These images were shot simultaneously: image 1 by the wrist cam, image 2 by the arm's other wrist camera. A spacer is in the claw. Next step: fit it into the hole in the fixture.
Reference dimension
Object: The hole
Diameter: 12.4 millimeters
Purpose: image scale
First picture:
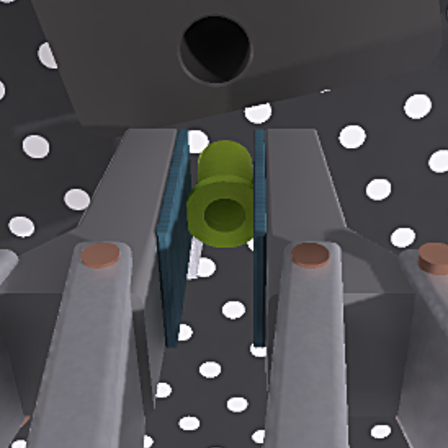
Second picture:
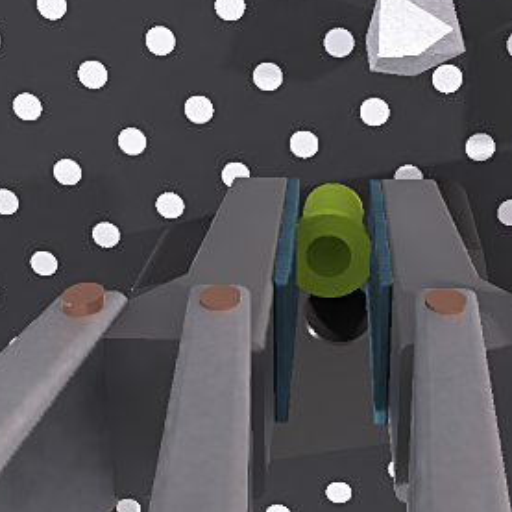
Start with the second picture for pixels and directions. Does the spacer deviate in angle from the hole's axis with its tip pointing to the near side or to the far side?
far side

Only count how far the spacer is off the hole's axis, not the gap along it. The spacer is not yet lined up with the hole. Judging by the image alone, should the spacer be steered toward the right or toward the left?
Toward the right

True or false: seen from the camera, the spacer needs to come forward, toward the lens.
False

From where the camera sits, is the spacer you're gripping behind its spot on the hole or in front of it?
In front
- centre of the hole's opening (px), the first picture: [215, 51]
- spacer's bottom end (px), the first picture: [225, 163]
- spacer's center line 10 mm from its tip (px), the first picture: [224, 192]
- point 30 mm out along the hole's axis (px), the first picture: [213, 125]
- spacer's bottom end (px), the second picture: [333, 211]
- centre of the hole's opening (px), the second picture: [339, 314]
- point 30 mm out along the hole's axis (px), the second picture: [330, 430]
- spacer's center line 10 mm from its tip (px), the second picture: [330, 236]
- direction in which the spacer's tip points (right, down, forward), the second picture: [0.05, -0.22, 0.97]
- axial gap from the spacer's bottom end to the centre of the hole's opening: 2 mm
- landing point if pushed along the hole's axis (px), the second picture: [334, 205]
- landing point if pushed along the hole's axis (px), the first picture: [225, 158]
